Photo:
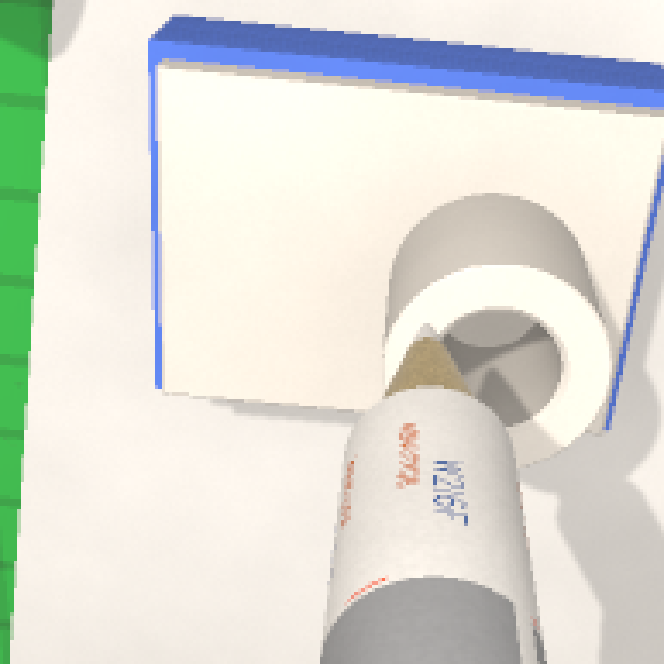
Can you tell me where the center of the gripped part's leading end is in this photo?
[426, 329]

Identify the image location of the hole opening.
[496, 373]

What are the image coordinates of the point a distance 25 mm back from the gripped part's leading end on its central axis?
[428, 408]

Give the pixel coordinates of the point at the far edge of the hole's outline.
[498, 430]

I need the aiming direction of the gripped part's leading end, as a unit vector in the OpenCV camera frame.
[0.02, -0.50, 0.87]

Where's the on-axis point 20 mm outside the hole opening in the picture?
[503, 438]

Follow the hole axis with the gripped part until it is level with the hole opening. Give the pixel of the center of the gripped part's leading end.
[427, 295]

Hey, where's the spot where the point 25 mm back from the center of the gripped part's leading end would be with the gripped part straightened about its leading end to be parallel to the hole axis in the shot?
[425, 415]

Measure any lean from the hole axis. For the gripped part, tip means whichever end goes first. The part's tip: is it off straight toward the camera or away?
Away, by 2°.

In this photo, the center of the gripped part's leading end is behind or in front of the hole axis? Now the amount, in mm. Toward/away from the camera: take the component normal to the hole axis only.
13.7 mm in front

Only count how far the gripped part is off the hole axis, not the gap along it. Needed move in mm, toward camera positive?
-13.7 mm
